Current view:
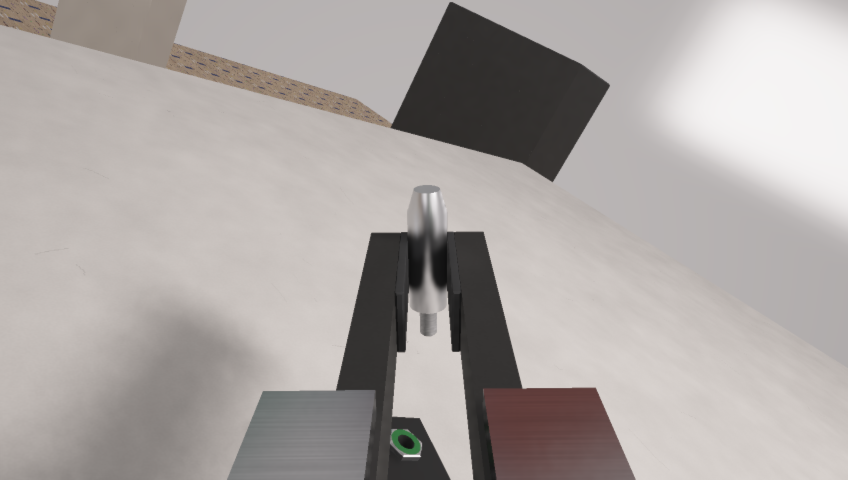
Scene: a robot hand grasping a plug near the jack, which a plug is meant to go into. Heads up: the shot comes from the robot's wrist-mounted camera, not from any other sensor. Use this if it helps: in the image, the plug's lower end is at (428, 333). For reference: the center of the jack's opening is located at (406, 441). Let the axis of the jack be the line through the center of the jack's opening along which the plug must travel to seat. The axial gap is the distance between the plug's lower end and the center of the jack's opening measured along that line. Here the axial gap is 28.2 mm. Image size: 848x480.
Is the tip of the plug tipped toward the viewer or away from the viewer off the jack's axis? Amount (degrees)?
Away, 11.6°
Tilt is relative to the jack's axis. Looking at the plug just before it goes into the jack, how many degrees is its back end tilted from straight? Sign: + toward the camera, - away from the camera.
+11.6°
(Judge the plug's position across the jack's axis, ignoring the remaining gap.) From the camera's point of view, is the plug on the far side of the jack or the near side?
The far side
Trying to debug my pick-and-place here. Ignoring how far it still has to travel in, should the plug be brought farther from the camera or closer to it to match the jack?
Closer
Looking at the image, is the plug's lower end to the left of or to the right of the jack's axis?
Left
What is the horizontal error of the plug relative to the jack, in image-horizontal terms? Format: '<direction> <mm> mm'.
left 11.1 mm
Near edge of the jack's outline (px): (403, 447)
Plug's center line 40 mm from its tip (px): (427, 218)
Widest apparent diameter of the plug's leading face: 12 px
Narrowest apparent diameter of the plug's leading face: 7 px
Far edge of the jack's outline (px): (408, 436)
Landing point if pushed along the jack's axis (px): (391, 398)
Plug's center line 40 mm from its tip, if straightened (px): (487, 229)
